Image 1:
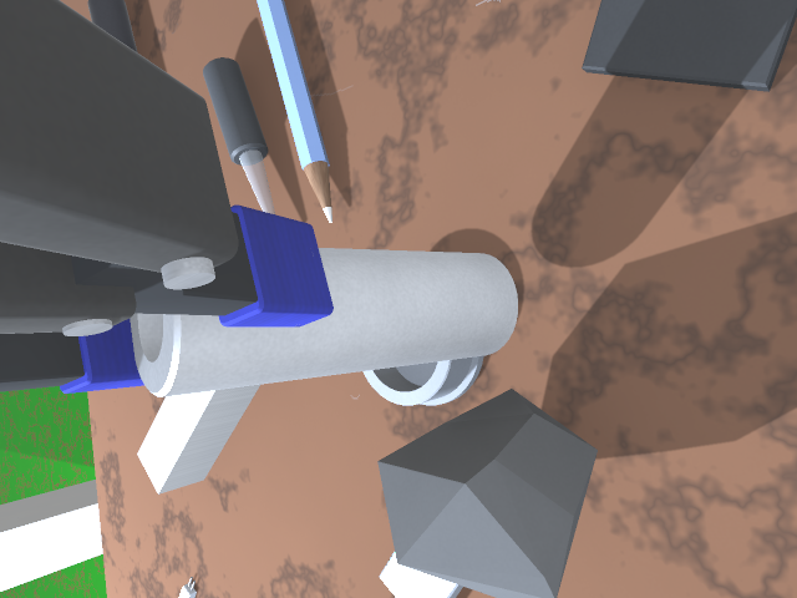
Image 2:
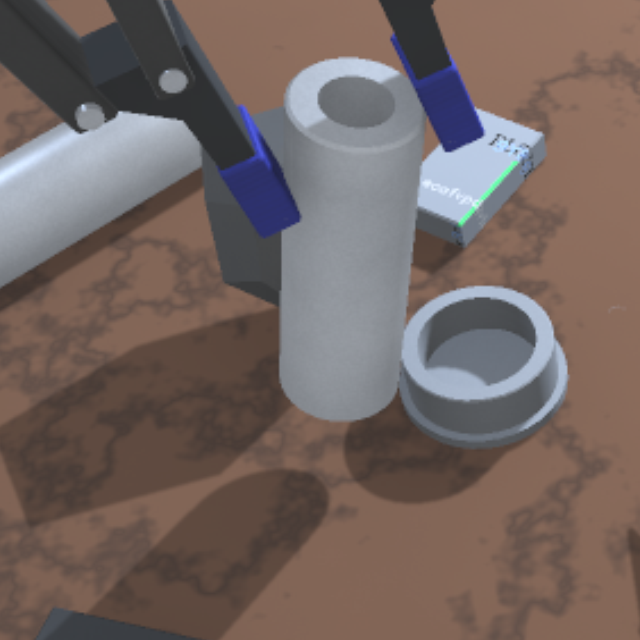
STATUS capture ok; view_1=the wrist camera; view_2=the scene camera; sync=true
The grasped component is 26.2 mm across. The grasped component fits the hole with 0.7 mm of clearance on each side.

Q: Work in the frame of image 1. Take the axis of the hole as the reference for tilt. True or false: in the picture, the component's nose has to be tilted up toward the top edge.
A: True
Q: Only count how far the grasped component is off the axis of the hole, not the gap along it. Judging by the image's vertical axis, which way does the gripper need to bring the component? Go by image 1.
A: Down
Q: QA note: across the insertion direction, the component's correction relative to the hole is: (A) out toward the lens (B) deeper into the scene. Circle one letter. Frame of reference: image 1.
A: B
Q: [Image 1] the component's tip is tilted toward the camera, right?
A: yes
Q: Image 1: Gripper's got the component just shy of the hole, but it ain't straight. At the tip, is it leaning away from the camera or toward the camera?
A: Toward
